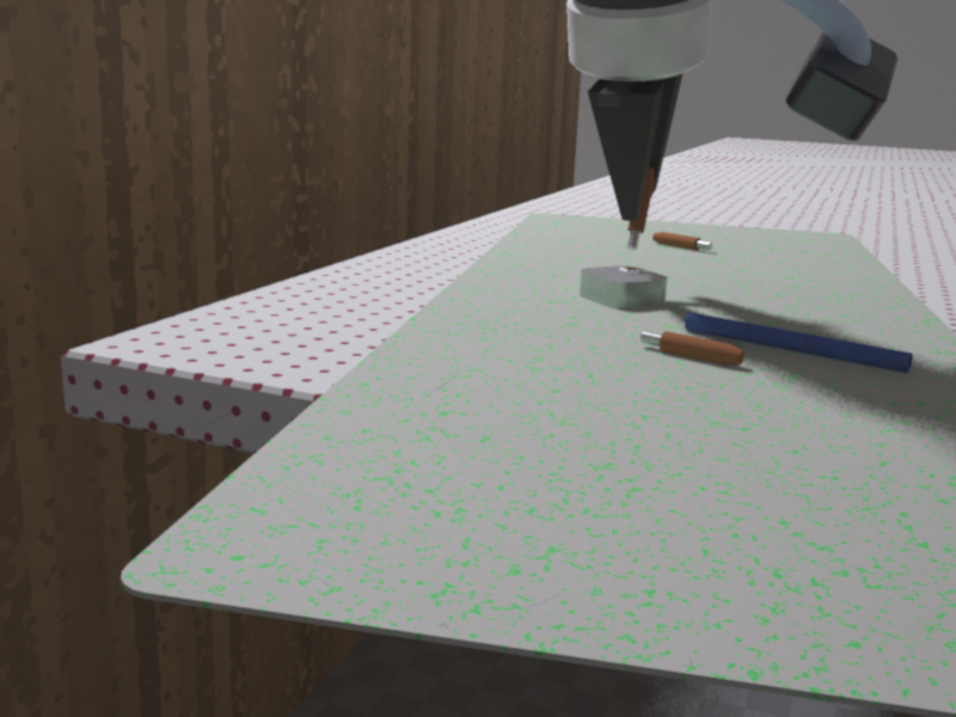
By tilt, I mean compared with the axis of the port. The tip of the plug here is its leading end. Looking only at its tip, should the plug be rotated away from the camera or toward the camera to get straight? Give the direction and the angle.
Away from the camera, 27.4°
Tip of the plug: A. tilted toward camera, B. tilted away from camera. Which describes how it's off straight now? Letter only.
A
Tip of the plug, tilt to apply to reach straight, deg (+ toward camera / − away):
-27.4°
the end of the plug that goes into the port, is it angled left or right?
left
